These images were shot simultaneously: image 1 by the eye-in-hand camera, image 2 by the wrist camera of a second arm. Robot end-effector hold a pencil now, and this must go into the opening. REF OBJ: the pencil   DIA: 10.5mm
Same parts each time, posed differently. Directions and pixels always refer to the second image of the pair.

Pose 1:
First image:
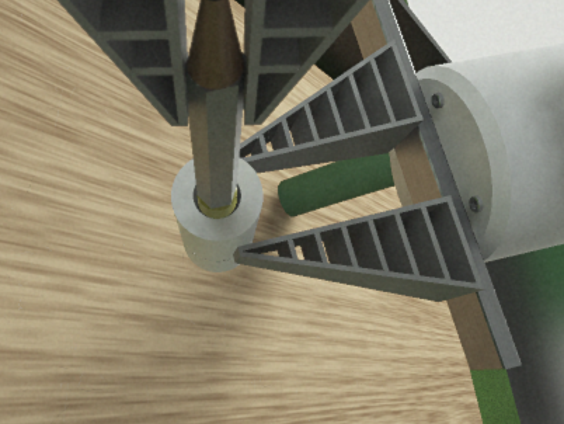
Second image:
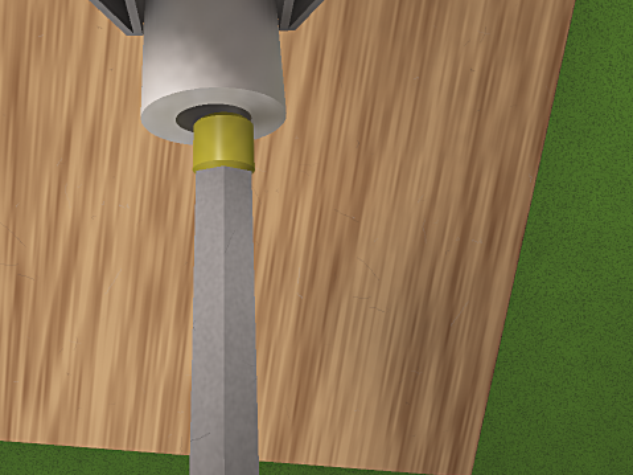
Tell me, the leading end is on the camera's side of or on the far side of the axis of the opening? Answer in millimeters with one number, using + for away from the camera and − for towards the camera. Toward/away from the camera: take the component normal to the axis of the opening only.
0.4
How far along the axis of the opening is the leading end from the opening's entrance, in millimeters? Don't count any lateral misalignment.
0.3 mm

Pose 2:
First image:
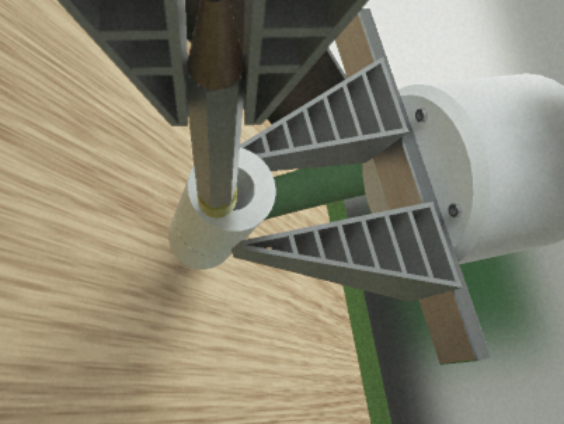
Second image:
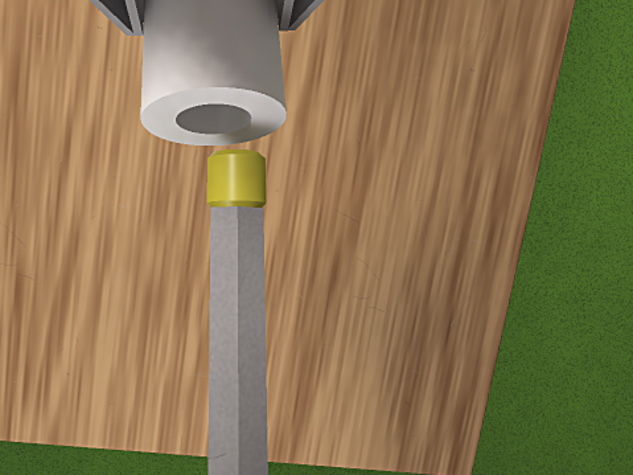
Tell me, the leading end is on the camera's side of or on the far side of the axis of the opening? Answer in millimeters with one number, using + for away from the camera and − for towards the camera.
6.3
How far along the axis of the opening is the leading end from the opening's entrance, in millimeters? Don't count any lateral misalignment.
4.1 mm

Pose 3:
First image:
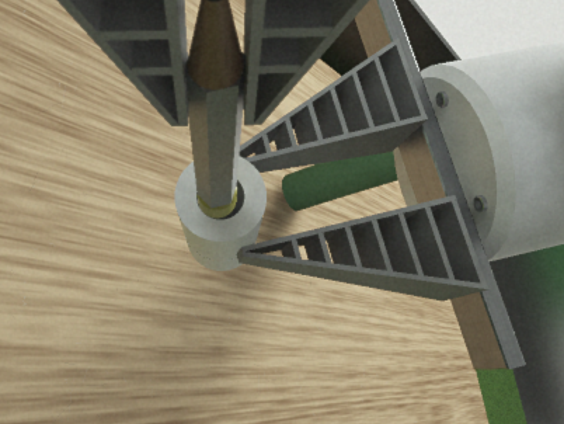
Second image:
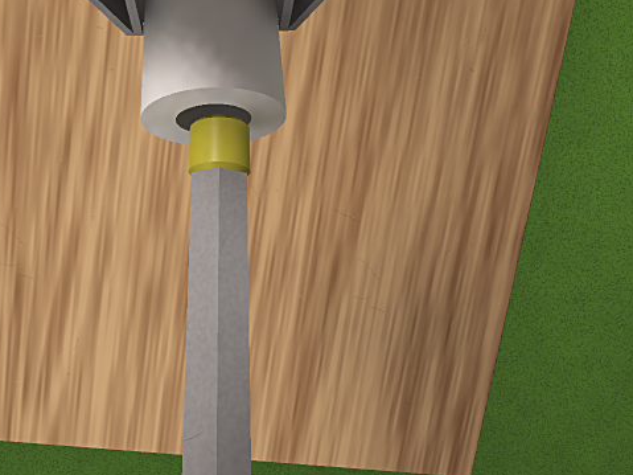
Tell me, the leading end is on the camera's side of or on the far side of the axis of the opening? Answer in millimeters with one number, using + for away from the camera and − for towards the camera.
1.3
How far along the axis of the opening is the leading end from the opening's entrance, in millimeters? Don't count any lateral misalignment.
0.3 mm

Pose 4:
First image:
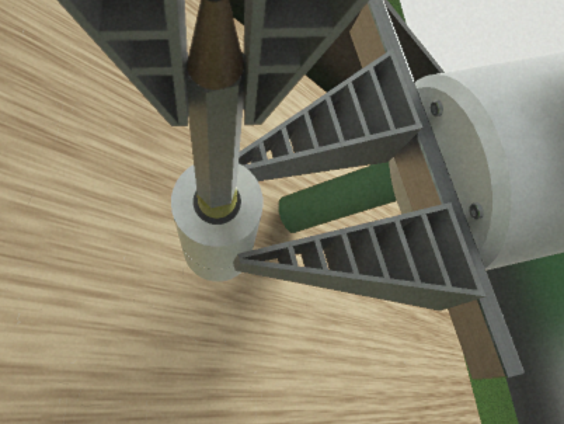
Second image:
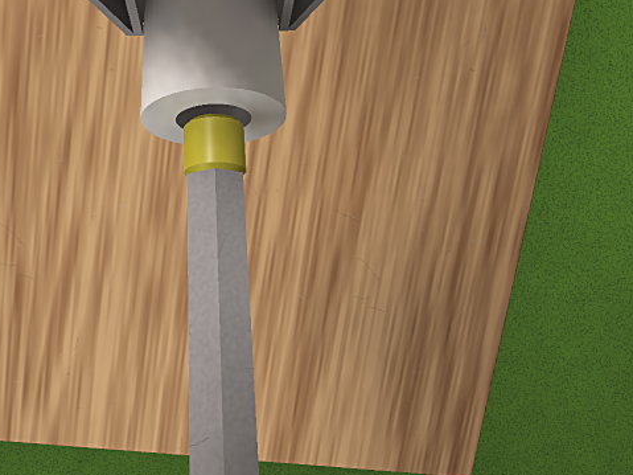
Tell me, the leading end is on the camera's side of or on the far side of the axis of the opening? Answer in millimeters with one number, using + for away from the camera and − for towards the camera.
0.0
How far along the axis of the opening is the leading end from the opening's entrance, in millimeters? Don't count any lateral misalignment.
0.7 mm

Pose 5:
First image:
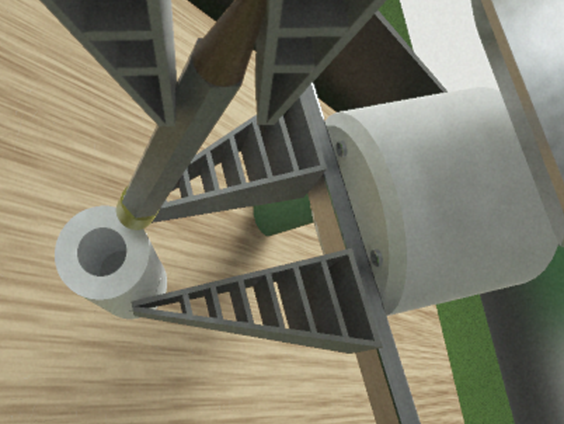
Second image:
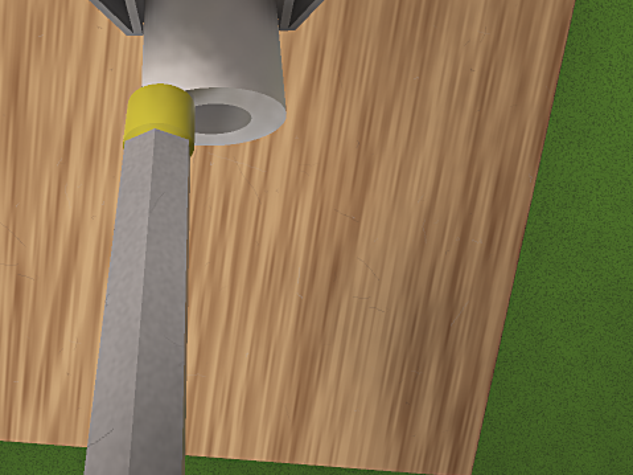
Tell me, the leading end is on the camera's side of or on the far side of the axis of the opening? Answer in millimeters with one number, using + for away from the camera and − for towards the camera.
-10.4
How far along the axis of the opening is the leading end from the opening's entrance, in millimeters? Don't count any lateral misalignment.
1.5 mm
